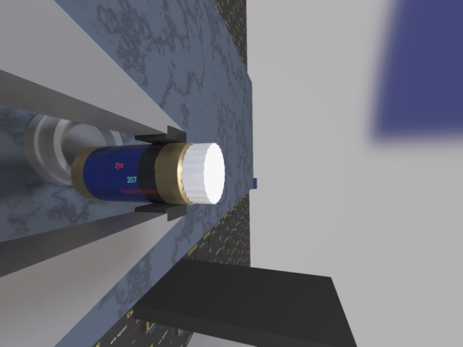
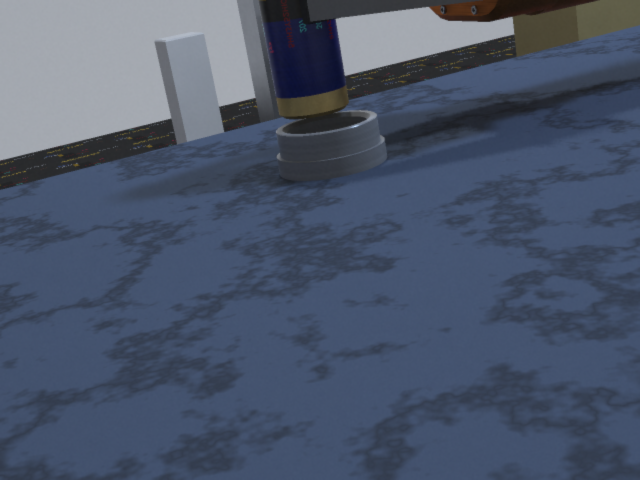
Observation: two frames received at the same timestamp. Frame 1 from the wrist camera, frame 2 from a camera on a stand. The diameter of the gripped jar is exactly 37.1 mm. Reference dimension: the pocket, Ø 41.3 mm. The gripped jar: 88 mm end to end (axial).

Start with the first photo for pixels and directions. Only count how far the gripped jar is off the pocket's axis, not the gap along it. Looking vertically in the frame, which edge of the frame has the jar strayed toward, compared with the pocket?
The bottom edge

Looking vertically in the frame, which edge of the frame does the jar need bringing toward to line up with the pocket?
The top edge

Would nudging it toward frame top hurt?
No

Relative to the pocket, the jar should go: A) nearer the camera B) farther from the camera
B

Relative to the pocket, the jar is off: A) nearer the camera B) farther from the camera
A

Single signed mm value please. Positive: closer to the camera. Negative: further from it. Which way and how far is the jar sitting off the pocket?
3.2
